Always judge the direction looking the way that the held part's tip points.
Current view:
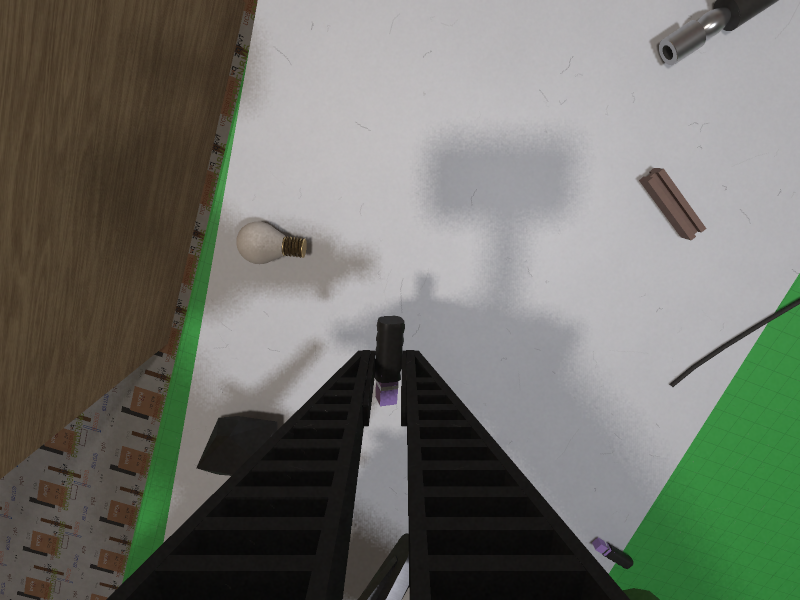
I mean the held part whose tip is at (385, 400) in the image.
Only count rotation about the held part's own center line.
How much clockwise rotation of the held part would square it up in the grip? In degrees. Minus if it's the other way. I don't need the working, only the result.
19
